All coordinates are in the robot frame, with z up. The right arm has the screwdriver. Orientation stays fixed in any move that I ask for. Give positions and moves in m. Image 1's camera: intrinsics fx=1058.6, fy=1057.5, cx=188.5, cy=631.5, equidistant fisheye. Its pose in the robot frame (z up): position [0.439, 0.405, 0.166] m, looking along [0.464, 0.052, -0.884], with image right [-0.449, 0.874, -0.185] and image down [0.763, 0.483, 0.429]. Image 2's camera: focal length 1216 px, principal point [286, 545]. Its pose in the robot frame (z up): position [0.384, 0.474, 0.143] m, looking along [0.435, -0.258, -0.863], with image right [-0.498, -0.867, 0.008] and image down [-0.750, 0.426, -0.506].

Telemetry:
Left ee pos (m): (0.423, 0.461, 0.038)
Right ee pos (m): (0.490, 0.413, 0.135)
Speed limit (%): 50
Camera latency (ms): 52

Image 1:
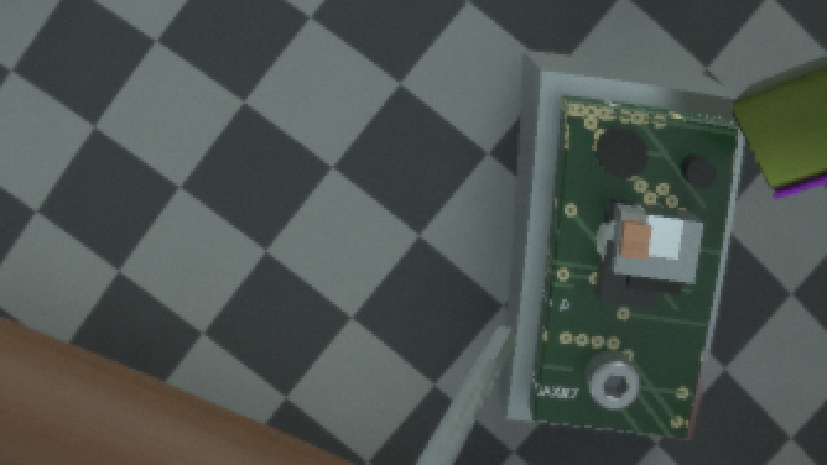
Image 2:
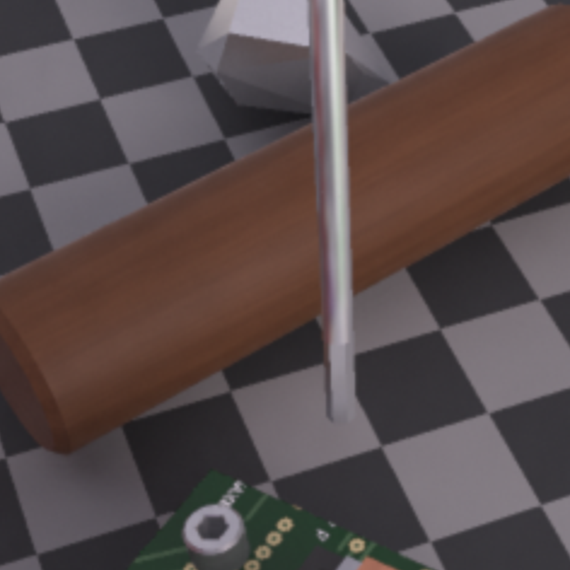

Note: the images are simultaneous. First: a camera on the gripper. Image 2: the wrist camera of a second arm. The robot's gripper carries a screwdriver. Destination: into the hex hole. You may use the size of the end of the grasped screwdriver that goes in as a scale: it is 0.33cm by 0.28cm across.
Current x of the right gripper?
0.490 m
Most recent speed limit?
50%
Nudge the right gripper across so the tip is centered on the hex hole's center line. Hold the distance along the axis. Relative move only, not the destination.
(-0.001, 0.018, -0.001)
